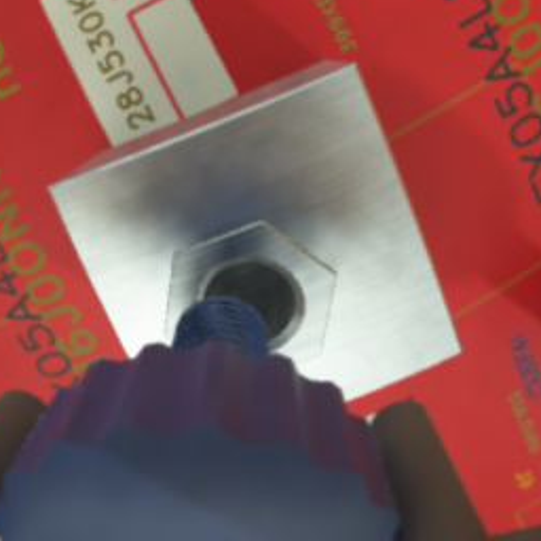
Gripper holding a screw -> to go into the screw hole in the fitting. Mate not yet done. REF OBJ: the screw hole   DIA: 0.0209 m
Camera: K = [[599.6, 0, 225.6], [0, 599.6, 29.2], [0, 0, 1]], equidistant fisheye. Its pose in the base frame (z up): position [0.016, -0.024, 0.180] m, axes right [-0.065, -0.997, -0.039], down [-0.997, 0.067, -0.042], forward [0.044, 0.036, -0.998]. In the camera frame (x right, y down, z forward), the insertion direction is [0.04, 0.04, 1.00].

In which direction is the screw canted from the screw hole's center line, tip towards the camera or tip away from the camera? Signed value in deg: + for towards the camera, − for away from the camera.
0
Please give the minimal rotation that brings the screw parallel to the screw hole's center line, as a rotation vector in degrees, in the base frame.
[0, 0, 0]
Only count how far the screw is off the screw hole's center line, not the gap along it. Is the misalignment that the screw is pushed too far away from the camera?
Yes
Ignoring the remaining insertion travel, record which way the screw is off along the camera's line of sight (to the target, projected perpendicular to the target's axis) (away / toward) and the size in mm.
Away, 3.6 mm
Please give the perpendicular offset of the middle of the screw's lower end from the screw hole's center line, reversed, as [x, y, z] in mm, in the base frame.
[3.0, -5.8, 0.0]
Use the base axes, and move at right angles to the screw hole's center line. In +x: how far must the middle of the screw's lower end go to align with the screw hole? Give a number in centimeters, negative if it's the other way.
0.30
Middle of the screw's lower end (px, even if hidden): [221, 336]
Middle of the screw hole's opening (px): [248, 308]
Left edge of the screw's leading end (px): [178, 333]
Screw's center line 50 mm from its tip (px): [203, 490]
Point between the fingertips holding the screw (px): [209, 429]
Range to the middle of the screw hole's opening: 13.6 cm
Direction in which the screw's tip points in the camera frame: [0.04, 0.04, 1.00]
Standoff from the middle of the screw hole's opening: 0.74 cm
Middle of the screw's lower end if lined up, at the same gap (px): [248, 322]
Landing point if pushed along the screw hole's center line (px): [223, 321]
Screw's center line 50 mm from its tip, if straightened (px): [204, 490]
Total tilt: 0 degrees
